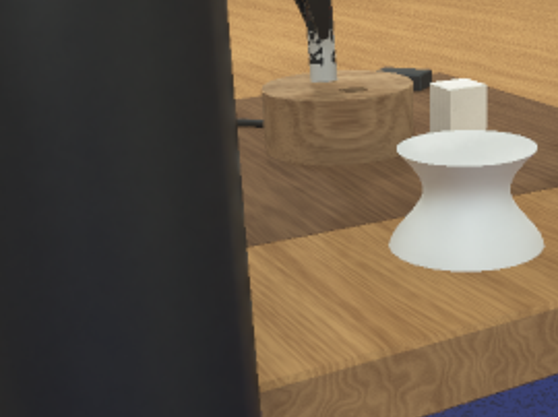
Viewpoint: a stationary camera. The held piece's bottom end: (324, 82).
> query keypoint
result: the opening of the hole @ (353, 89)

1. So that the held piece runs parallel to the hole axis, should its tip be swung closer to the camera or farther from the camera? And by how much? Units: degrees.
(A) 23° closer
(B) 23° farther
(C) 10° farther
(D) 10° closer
C
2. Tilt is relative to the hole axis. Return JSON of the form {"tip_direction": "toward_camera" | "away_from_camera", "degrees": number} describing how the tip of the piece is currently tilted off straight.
{"tip_direction": "toward_camera", "degrees": 10}
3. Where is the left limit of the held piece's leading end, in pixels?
(310, 83)
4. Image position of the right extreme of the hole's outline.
(367, 88)
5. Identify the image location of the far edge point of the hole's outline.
(353, 86)
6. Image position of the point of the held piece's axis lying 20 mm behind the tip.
(321, 43)
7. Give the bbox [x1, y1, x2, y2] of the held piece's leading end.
[310, 81, 337, 83]
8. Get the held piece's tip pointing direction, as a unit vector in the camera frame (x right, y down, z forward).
[0.07, 0.97, 0.21]
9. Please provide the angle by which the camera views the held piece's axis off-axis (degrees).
89°
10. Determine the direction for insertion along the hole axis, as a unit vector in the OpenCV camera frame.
[0.04, 0.92, 0.38]
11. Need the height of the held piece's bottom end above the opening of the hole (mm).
5 mm
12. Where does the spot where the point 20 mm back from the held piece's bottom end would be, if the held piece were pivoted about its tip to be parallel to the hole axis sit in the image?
(322, 43)
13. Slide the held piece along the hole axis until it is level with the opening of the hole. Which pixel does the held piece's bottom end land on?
(324, 90)
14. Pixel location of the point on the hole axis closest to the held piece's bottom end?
(353, 80)
